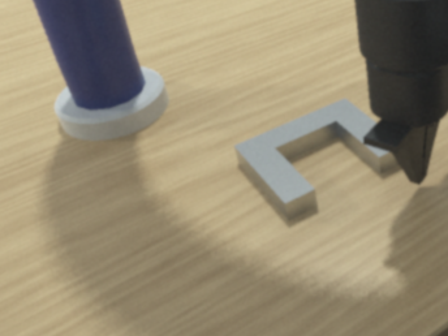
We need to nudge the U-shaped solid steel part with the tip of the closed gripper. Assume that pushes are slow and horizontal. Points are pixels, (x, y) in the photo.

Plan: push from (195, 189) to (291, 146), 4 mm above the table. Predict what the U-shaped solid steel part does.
It slides, and turns clockwise by about 20° (seen from above).
